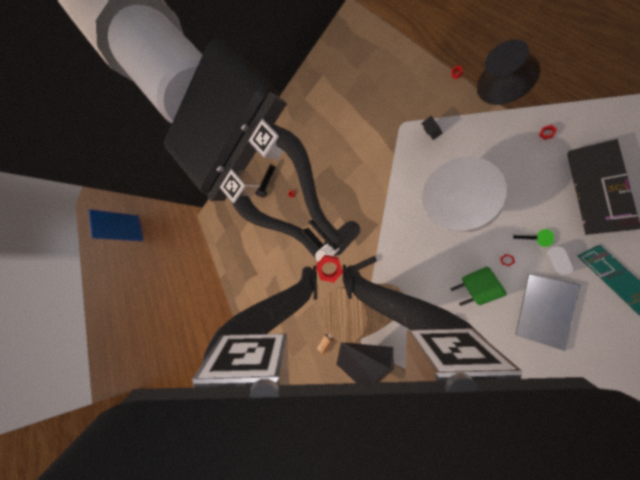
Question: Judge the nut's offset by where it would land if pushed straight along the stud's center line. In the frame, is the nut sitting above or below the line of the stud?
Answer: Below

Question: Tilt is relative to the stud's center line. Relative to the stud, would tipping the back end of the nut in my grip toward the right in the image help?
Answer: No

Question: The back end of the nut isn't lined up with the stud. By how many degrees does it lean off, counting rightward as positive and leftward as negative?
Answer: +21°

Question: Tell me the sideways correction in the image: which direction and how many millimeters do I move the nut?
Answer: Left, 5.2 mm

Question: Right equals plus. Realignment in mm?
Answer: -5.2 mm
